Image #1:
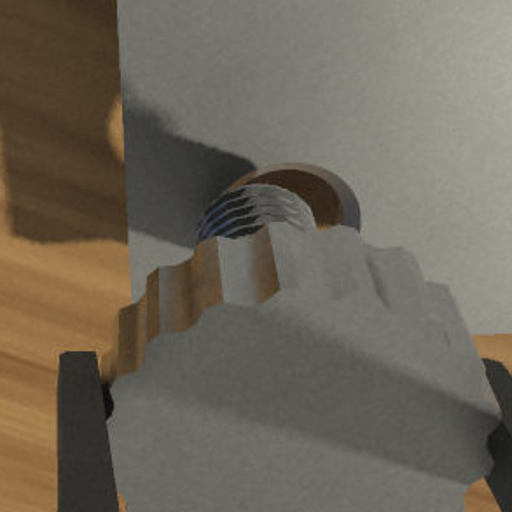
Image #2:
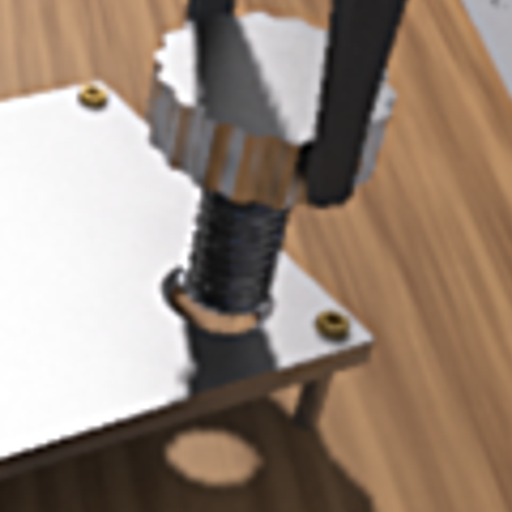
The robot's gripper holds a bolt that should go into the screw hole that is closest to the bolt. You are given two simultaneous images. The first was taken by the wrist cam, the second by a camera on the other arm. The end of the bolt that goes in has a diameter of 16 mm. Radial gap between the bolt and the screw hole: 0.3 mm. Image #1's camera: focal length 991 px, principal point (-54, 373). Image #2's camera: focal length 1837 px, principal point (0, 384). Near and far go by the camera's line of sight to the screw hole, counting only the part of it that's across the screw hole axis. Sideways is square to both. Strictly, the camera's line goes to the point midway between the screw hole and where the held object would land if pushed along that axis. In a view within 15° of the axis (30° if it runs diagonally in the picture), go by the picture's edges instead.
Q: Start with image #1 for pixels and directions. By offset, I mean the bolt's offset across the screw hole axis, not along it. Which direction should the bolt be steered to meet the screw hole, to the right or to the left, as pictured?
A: It should be steered to the right.
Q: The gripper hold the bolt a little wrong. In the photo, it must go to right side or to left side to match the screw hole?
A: Right side
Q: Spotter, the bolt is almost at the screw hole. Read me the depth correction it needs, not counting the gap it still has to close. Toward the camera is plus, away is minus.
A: -4 mm
